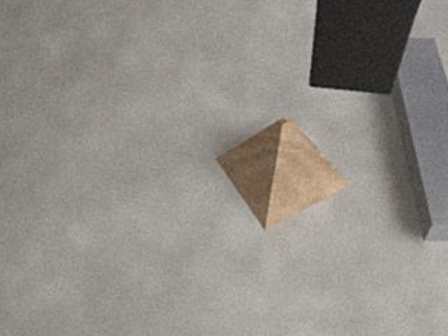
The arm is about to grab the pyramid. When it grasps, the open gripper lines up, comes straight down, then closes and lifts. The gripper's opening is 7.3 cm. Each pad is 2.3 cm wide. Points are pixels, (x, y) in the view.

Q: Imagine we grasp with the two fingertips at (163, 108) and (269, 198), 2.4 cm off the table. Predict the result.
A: The fingers miss it, and close on air.
